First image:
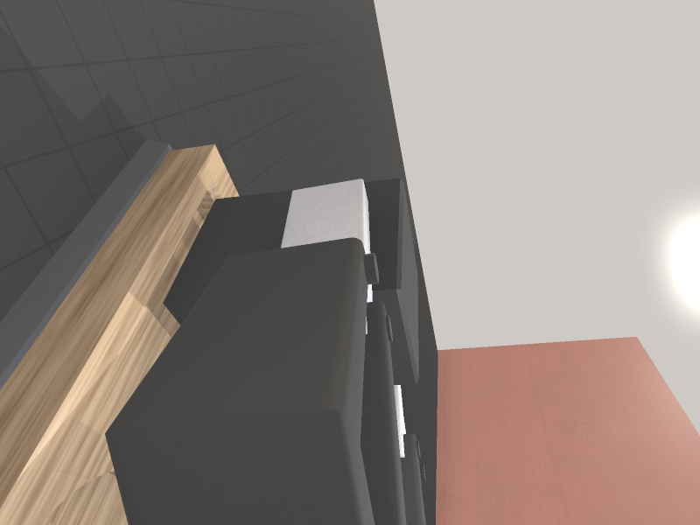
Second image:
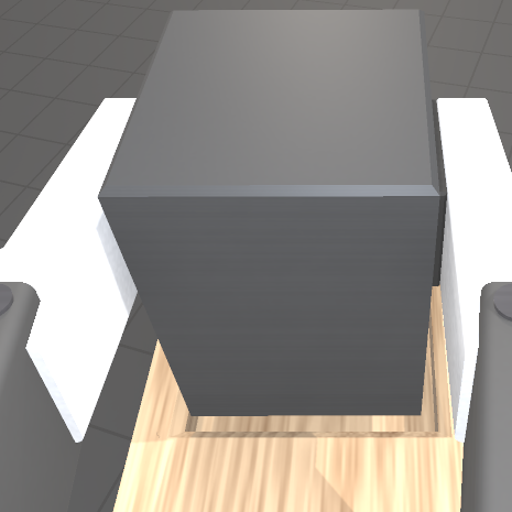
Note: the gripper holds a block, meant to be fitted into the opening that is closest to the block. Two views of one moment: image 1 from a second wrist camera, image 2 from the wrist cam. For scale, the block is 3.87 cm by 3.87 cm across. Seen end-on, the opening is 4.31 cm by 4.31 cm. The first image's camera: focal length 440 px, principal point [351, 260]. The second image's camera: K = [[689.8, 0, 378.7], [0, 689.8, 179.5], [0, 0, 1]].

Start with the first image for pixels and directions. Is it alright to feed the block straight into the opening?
Yes. It's lined up and straight, so guide it straight in.
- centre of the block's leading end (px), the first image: [219, 293]
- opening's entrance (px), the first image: [221, 292]
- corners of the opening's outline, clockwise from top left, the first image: [213, 188], [263, 285], [228, 396], [153, 304]
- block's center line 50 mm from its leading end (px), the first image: [390, 282]
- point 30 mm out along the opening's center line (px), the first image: [319, 286]
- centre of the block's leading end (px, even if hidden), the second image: [313, 320]
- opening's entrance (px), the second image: [318, 317]
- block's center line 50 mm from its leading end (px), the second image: [288, 116]
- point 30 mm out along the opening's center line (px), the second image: [307, 210]
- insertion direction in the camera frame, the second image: [0.00, 0.70, 0.71]
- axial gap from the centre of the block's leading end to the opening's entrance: 0.2 mm
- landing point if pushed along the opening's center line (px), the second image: [314, 321]
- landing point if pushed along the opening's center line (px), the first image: [219, 293]
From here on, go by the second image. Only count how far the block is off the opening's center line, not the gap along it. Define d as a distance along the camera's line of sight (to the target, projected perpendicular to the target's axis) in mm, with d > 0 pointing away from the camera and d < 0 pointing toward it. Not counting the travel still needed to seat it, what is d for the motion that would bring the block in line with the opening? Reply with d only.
0.8
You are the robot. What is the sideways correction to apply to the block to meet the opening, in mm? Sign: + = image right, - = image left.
+1.0 mm
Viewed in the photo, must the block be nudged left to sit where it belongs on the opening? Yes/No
No
